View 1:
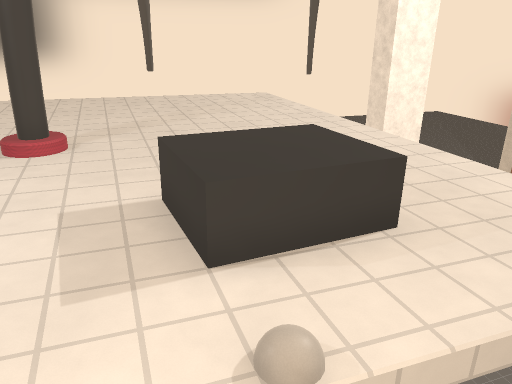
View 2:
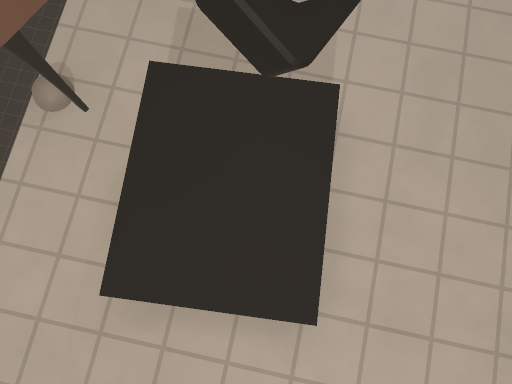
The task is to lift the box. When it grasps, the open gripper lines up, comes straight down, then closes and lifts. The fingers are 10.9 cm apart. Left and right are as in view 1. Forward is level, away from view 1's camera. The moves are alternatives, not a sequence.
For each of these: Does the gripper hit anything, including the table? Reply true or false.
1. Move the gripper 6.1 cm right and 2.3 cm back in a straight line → false
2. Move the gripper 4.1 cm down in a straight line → false
